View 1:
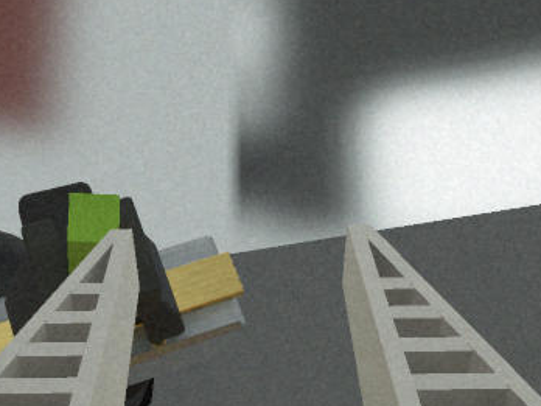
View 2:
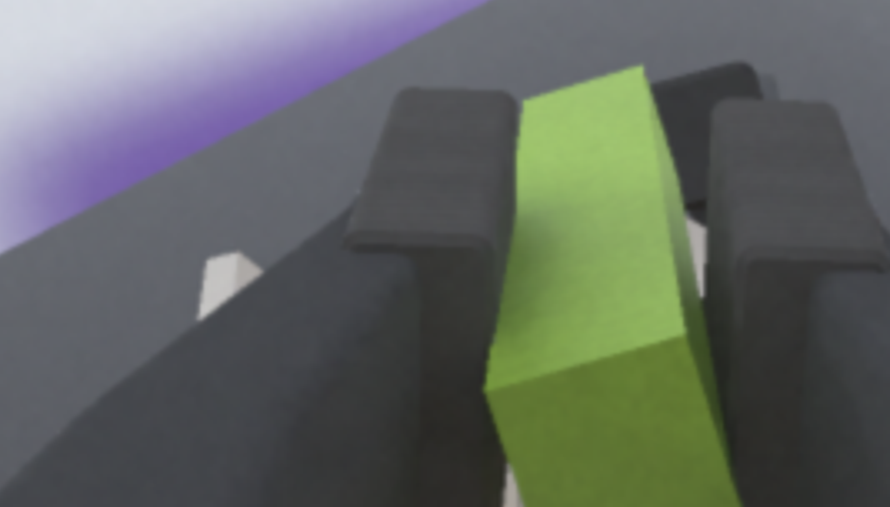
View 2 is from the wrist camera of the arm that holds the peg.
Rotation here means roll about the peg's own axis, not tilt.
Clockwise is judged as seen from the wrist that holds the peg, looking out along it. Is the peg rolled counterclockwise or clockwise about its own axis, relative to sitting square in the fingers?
counterclockwise
